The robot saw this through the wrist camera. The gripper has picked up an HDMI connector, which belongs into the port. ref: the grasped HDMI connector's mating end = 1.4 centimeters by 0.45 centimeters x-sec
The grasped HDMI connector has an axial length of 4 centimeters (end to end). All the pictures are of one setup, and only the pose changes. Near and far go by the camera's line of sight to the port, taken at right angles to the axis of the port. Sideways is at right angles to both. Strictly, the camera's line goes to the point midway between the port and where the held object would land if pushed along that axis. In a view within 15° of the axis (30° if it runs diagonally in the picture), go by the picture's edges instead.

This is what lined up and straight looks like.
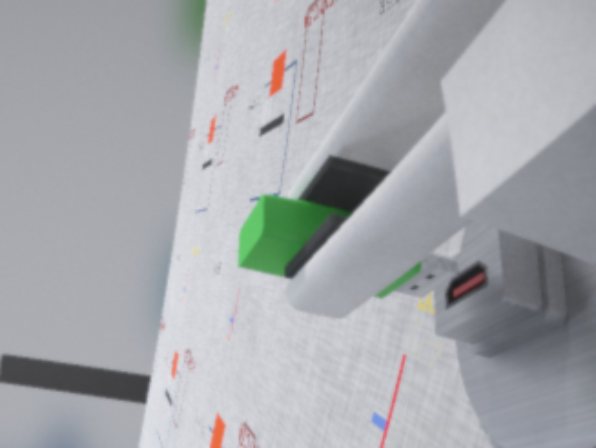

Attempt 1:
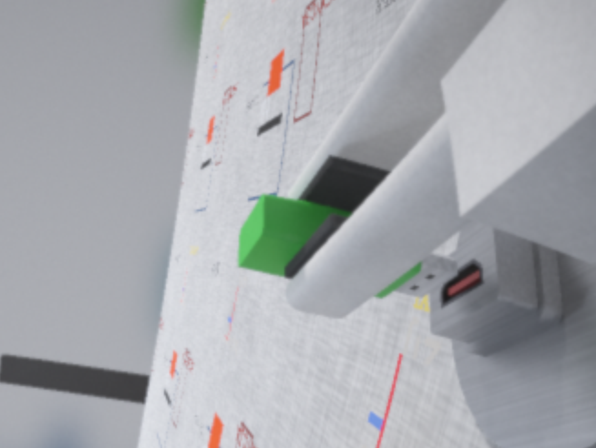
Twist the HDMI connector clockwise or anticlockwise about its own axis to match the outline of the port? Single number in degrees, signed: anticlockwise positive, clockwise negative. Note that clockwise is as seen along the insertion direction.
0
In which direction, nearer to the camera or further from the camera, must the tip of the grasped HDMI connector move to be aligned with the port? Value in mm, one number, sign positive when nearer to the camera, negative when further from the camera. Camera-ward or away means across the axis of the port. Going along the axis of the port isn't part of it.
0.1
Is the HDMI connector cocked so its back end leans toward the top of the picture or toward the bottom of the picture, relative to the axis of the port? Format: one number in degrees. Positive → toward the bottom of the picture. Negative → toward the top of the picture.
0
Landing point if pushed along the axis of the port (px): [460, 282]

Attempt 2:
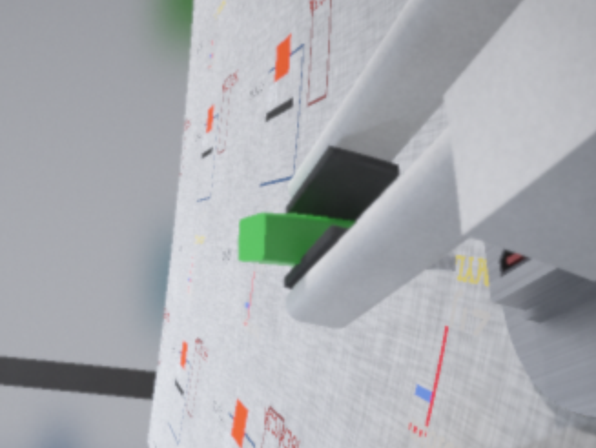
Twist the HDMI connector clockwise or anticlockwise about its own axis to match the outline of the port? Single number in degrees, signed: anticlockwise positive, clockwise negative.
22
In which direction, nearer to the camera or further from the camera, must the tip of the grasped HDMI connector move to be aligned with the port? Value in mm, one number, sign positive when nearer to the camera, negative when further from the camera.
1.3
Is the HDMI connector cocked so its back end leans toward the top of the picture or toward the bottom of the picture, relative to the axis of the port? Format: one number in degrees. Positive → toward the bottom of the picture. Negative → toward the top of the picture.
4
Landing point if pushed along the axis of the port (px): [511, 277]

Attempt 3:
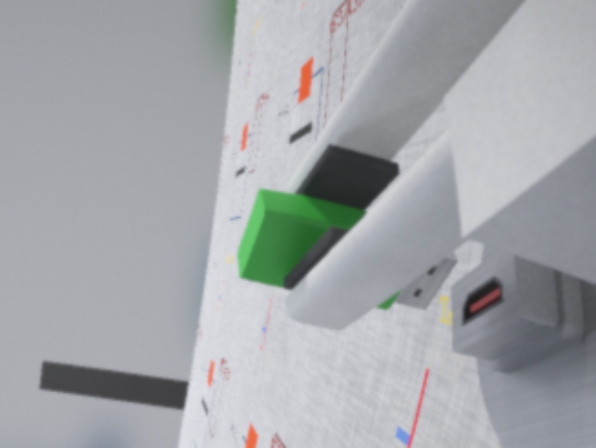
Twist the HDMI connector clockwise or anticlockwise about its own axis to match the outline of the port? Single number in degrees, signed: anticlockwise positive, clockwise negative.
-25
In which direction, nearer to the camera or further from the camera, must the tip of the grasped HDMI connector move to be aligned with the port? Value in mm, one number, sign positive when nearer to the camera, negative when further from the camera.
3.4
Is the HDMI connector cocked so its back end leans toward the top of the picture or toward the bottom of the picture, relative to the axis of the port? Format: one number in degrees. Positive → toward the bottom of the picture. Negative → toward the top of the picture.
-1
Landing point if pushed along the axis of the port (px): [475, 287]

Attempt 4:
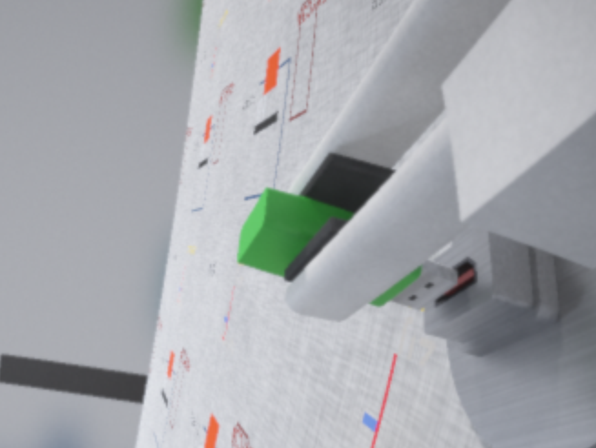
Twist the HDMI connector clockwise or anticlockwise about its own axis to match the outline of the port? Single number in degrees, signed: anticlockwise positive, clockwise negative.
-4
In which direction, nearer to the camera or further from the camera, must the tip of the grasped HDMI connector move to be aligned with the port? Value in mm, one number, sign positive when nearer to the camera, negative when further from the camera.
1.6
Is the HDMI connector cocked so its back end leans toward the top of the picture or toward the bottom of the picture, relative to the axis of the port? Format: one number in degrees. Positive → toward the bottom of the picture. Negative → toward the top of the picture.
-5
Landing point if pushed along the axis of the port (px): [448, 290]
